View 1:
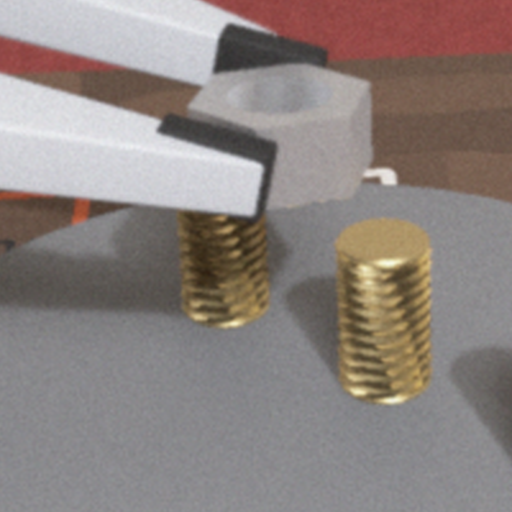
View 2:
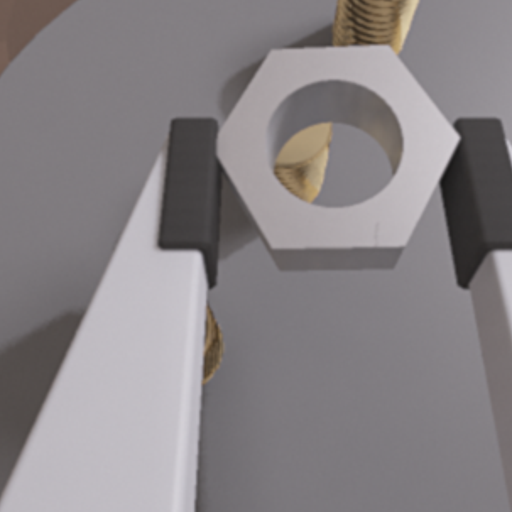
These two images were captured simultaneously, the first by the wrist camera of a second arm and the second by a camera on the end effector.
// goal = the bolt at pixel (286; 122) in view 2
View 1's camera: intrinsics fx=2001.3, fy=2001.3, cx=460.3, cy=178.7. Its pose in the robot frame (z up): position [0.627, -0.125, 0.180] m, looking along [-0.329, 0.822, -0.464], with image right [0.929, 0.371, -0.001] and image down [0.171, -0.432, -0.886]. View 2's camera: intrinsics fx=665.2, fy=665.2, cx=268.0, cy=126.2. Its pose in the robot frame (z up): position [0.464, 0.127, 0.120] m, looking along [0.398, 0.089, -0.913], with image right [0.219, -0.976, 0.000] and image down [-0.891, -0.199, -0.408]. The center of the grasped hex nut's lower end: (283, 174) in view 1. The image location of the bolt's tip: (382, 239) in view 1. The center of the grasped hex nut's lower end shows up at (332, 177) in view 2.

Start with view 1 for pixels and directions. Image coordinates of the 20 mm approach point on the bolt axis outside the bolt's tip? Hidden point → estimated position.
(380, 129)

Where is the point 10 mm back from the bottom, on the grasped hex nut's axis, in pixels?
(281, 116)

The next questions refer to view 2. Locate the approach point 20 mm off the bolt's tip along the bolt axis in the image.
(289, 63)

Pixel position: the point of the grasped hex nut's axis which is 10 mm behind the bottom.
(333, 151)

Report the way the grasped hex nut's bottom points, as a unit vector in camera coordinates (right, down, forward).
[0.08, 0.39, 0.92]

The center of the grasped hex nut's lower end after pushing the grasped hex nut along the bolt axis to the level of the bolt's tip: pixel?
(324, 207)

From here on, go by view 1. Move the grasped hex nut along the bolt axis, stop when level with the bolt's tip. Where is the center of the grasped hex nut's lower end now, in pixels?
(287, 250)

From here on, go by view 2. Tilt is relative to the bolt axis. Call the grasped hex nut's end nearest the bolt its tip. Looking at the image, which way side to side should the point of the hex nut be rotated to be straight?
Left

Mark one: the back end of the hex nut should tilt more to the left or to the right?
right

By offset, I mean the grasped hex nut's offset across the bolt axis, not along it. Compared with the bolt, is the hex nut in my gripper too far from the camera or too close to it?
It's too close to the camera.
